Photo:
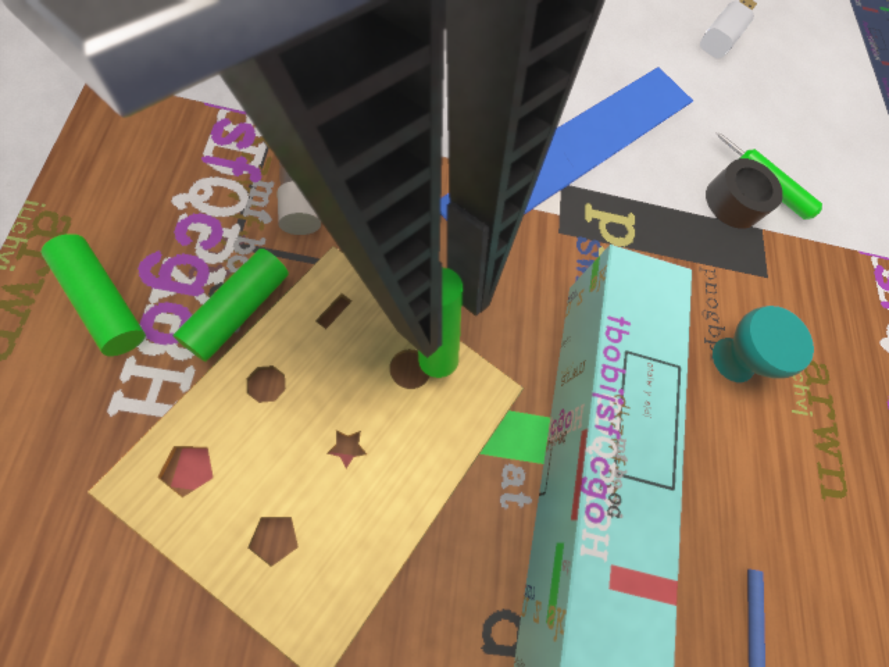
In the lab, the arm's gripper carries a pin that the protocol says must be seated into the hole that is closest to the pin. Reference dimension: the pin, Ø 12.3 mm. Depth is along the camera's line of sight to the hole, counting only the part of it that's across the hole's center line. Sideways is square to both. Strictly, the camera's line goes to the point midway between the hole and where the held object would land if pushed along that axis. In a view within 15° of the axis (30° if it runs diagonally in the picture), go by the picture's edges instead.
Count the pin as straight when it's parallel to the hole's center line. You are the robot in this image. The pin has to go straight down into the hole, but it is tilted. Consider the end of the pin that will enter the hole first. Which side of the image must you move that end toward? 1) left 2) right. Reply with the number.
1

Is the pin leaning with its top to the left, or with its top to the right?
Top to the left

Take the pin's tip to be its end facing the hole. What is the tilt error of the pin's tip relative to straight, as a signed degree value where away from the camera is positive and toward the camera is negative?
-6.4°

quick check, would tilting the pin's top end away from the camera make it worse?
yes

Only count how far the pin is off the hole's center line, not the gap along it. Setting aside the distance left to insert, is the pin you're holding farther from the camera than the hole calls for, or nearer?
Farther

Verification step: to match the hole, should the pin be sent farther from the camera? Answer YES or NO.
NO

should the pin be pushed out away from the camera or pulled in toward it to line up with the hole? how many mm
pulled in toward the camera, 4 mm

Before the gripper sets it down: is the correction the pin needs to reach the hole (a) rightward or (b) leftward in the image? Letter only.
b

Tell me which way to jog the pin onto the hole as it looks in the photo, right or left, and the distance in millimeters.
Left, 7 millimeters
